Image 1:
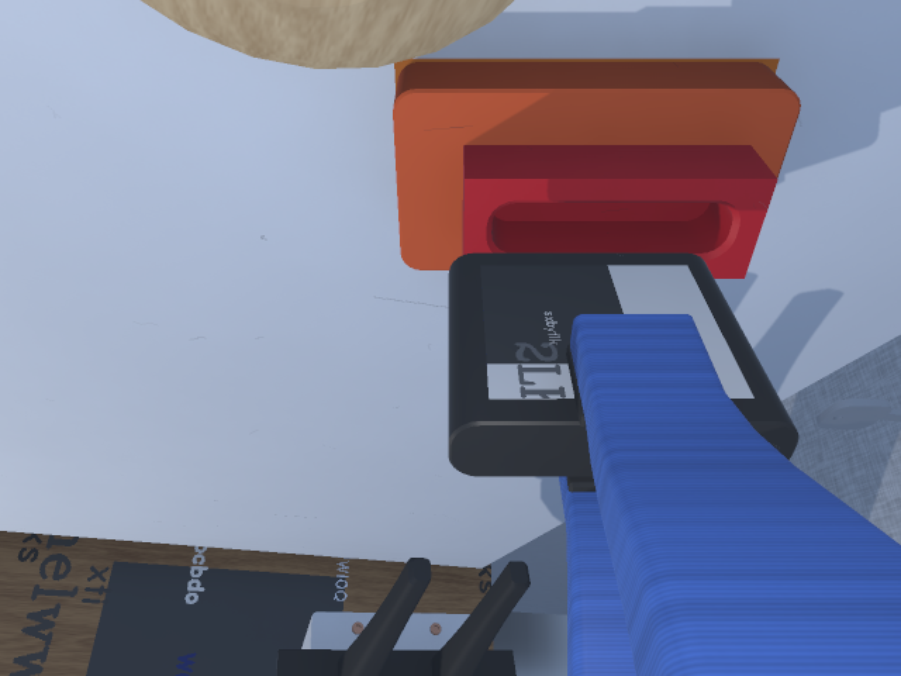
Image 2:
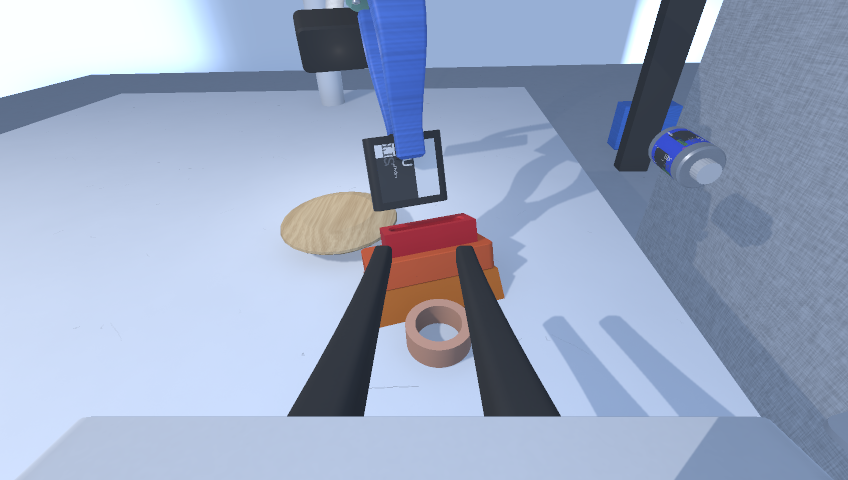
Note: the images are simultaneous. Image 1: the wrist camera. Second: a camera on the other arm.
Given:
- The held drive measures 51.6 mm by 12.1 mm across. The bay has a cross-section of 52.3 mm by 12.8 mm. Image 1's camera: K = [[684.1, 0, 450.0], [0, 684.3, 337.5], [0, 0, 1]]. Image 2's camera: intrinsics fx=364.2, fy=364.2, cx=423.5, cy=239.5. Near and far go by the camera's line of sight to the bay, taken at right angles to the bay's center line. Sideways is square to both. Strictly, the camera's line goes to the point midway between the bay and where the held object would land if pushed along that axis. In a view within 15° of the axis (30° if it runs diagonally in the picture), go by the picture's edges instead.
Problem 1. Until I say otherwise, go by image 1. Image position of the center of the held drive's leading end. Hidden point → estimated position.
(576, 277)

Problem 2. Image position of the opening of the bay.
(612, 231)

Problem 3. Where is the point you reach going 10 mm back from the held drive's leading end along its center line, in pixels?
(584, 306)

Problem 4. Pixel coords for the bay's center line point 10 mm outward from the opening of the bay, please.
(620, 257)

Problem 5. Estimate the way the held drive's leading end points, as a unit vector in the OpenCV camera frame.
[0.00, -0.62, 0.78]

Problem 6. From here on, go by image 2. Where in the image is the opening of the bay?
(426, 223)

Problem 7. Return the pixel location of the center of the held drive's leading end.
(411, 204)

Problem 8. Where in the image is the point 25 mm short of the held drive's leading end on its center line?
(406, 168)

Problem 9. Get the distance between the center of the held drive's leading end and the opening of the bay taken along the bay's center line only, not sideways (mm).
15.2 mm

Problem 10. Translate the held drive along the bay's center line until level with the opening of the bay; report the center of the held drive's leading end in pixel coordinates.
(413, 226)

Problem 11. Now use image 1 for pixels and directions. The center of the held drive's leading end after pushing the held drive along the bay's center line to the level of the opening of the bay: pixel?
(566, 238)

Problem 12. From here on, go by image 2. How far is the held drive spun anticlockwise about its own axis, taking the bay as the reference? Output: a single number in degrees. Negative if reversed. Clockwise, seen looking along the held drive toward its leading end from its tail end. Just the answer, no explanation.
0

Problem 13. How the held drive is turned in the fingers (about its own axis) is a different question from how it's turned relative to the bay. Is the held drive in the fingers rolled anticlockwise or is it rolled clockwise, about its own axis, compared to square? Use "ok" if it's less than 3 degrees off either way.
ok

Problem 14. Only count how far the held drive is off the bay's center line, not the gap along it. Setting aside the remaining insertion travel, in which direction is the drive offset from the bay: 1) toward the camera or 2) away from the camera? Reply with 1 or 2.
1

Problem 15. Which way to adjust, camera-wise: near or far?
Far.

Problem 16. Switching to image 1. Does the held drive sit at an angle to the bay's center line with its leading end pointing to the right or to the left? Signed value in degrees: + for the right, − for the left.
-1

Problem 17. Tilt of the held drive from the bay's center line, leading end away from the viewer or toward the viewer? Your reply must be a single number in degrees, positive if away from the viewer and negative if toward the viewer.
1
